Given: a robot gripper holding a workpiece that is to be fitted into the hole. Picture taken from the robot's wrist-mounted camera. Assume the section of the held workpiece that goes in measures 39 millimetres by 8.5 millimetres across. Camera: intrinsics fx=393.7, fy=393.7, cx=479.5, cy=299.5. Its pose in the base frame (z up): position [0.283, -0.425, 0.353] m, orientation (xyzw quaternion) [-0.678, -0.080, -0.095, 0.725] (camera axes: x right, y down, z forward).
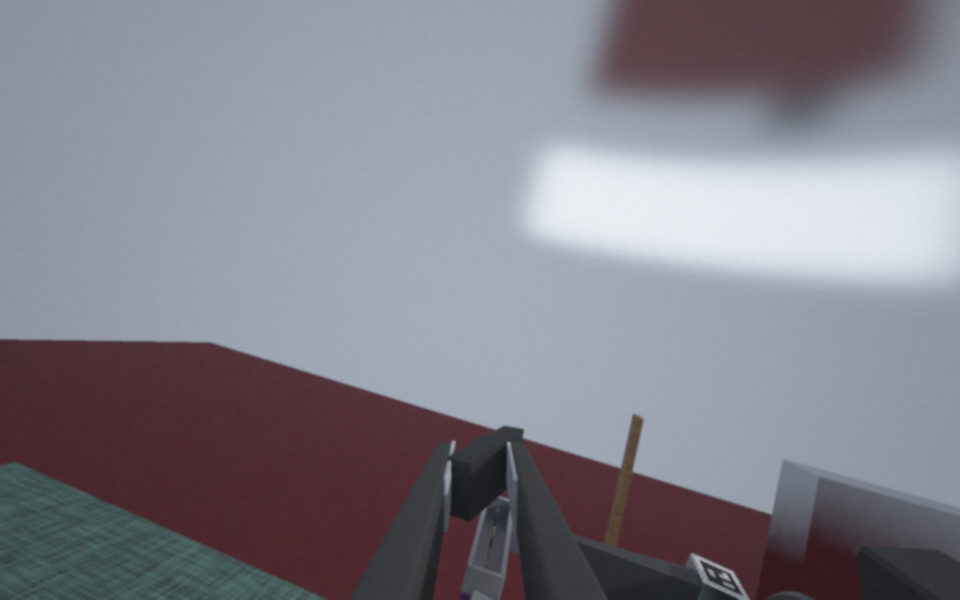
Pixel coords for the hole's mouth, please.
[494, 528]
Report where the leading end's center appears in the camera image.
[489, 494]
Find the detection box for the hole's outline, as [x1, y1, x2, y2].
[472, 495, 511, 574]
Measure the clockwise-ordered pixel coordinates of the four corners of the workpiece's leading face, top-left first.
[447, 515], [503, 472], [522, 476], [470, 522]
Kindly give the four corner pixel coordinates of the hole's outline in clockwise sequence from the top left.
[489, 495], [511, 502], [500, 574], [472, 564]
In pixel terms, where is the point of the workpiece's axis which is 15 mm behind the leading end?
[489, 452]
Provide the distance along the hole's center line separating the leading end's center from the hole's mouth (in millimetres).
9.5 mm
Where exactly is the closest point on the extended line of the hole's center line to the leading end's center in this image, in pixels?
[500, 503]
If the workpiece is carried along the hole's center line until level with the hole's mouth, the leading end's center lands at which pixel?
[482, 518]
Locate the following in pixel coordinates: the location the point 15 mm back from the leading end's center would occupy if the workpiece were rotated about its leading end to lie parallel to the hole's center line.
[498, 454]
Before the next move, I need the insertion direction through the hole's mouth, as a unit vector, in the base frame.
[0.01, 0.15, -0.99]
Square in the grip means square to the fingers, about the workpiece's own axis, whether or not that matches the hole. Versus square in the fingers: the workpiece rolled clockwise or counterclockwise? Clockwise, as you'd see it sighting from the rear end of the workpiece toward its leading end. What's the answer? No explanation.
Clockwise
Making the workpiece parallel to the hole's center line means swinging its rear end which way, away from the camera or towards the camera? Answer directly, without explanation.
Towards
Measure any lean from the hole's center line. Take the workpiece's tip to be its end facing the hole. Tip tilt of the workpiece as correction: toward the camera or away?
As correction, the tip should be tilted 3° away from the camera.
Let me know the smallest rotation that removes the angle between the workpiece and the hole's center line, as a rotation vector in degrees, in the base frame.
[6, 13, 2]
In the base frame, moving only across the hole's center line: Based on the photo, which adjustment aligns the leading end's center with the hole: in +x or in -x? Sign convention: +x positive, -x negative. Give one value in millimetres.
+4.2
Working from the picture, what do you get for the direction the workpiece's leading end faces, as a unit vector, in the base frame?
[0.24, 0.05, -0.97]
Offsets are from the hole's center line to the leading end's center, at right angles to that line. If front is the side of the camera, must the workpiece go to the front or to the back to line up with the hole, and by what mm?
To the front, 3.5 mm.
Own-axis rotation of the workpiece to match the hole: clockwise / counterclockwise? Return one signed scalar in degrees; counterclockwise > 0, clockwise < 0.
+22
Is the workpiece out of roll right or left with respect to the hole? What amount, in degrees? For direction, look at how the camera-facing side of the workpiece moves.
Left, 22 degrees
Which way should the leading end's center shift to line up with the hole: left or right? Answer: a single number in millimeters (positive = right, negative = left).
+4.9
